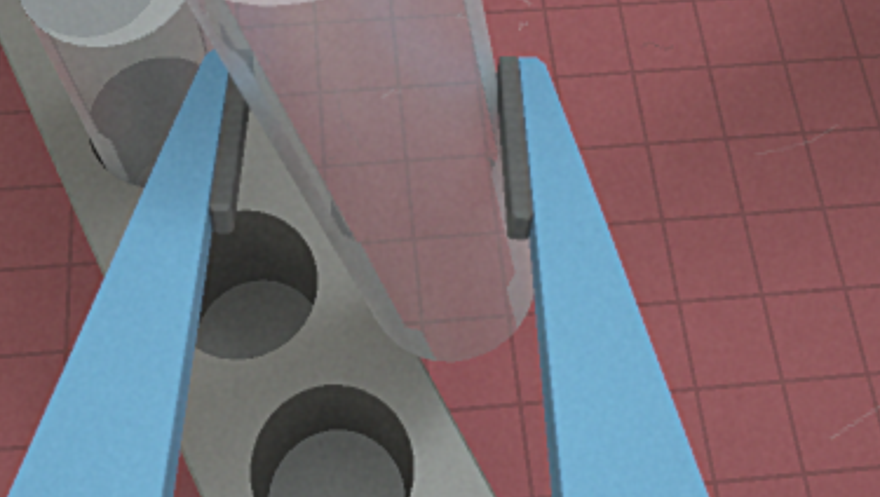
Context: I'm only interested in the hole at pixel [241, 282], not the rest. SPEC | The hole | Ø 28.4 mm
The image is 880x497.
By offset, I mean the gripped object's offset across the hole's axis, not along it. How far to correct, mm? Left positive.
36 mm
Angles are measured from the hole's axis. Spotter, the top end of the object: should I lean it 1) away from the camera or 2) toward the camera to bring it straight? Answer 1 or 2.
2
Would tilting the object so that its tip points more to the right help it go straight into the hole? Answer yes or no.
no
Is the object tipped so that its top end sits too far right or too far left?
left
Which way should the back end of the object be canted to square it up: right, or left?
It should be canted right.
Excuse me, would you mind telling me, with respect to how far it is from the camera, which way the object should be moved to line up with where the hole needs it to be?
Farther from the camera
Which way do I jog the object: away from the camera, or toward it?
away
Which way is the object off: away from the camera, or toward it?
toward
